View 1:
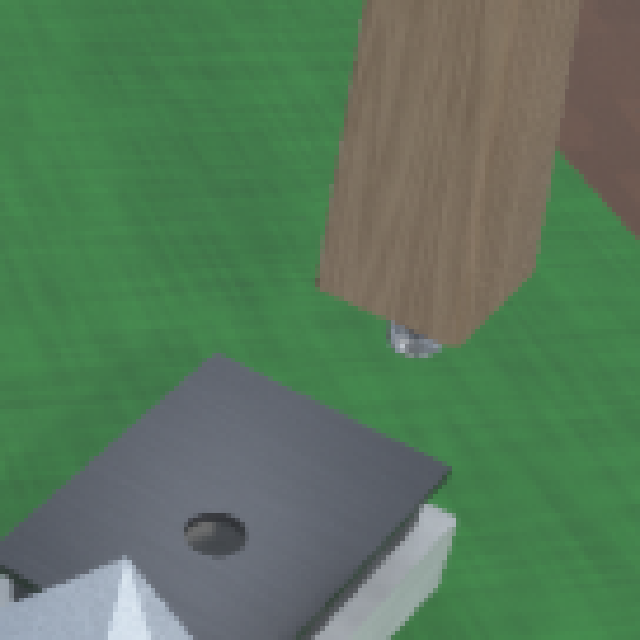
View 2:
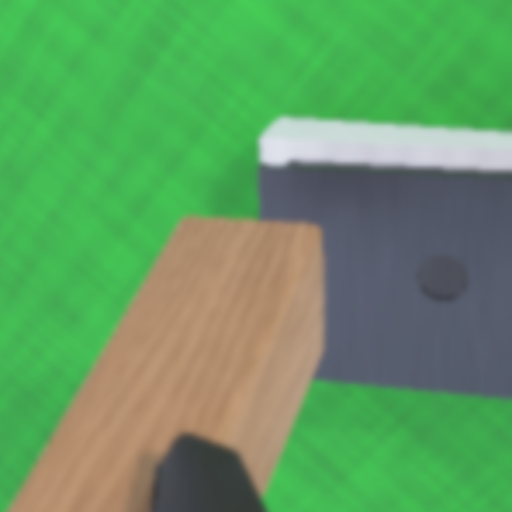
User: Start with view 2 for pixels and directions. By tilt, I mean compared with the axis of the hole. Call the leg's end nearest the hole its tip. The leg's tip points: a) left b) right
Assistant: a
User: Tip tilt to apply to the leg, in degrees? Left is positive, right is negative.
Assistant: -2°
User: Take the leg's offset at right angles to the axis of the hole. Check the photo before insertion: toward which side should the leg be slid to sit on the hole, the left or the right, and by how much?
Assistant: The right, 30 mm
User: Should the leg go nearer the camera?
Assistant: No
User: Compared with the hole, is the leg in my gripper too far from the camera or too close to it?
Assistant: It's too close to the camera.
